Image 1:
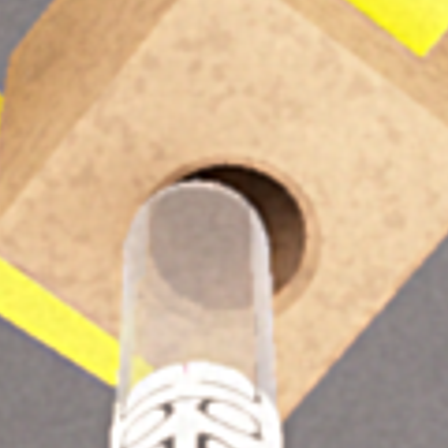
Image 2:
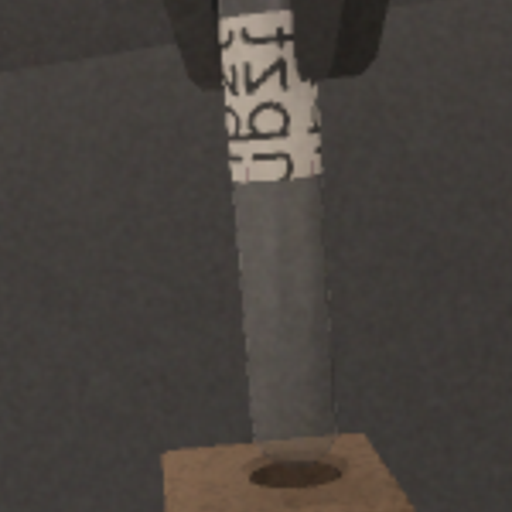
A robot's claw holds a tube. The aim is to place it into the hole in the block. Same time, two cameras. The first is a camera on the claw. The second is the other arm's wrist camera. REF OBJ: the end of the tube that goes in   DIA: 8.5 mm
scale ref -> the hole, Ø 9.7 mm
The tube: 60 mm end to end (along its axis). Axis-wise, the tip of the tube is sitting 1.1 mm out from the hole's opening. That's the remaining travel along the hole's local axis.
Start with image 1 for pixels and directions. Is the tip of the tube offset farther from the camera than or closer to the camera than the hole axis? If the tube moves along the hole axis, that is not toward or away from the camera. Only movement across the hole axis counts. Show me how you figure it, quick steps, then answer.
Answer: Image 1: leading end at [196, 227], hole at [228, 243]
Image 2: leading end at [297, 465], hole at [294, 468]
Let g be the gap along the axis, d the offset away from image 1's camera, and s the offset to the right in image 1
s ≈ -1.9 mm
In image 1 it looks -1.0 mm out along the axis: 0.38 g + 0.93 d + 0.01 s = -1.0
In image 2 it looks 0.2 mm out along the axis: 0.94 g + 0.25 d + 0.24 s = 0.2
Solving: g = 1.1 mm, d = -1.5 mm
Answer: closer
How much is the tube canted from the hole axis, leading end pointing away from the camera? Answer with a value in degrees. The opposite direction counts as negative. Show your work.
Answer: If it were straight, the tube would be seen about 22° from end-on
It's seen about 22° from end-on
Its rear end leans 22 - 22 = 0°
Answer: 0
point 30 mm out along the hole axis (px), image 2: [274, 181]
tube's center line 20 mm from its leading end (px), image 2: [283, 273]
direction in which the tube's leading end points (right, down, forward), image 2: [0.10, 0.97, 0.24]
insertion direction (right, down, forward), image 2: [0.10, 0.97, 0.23]
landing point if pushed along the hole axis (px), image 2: [297, 476]
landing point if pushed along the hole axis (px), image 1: [196, 220]
